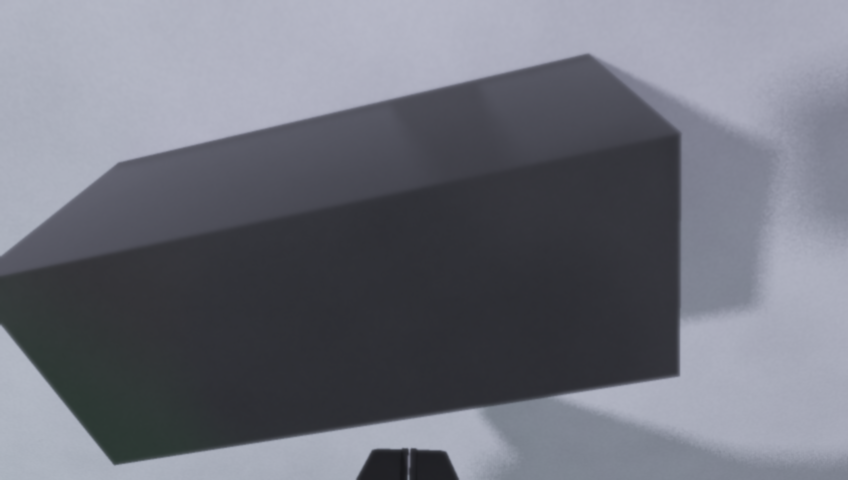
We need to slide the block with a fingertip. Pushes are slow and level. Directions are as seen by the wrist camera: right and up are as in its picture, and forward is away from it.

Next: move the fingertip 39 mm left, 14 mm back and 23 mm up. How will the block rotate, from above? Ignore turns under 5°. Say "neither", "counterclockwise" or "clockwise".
clockwise

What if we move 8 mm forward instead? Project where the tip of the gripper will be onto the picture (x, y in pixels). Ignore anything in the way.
(410, 442)
